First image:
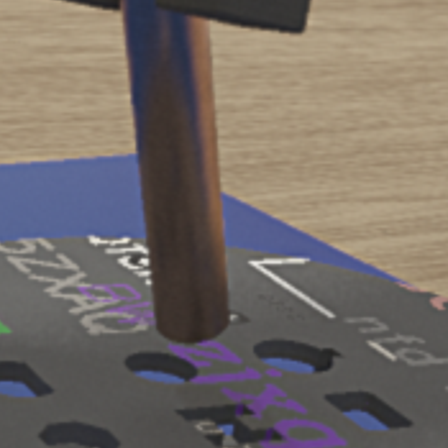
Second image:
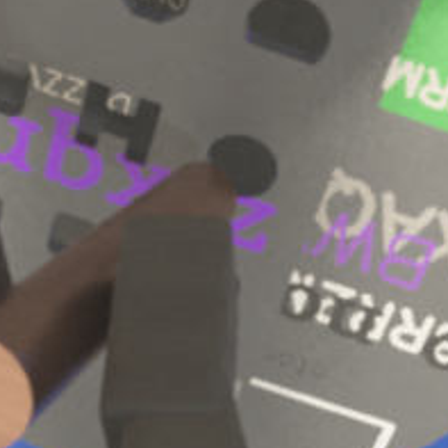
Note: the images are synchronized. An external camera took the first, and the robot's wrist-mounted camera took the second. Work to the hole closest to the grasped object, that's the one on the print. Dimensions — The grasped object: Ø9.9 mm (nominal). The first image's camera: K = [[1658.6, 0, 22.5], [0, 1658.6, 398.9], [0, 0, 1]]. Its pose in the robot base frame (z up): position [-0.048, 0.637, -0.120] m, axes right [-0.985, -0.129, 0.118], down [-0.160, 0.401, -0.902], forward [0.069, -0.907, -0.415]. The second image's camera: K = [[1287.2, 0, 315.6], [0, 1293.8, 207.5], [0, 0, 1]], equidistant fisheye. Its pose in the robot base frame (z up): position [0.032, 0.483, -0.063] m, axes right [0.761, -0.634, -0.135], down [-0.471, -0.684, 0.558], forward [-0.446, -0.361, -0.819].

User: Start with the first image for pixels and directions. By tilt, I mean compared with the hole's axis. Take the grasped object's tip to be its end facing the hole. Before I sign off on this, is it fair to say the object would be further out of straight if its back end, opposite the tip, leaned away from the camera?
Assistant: No
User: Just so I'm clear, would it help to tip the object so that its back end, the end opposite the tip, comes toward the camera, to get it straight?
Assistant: No
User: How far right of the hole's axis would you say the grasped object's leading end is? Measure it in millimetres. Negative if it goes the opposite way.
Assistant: +3.0
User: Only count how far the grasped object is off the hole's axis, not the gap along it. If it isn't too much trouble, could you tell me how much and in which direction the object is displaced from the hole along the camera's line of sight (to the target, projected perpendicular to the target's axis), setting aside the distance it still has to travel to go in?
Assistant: 2.4 mm toward the camera
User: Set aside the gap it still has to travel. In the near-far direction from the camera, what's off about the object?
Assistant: It's too near the camera.
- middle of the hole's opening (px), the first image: x=161, y=366
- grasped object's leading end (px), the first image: x=192, y=320
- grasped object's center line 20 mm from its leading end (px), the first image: x=181, y=193
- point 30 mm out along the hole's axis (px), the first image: x=197, y=152
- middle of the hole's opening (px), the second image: x=240, y=166
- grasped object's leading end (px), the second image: x=200, y=198
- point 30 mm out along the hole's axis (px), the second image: x=194, y=304
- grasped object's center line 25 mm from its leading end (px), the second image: x=145, y=244
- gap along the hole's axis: 8.3 mm
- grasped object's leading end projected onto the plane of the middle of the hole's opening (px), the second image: x=213, y=164
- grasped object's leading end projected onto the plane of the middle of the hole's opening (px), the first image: x=182, y=377
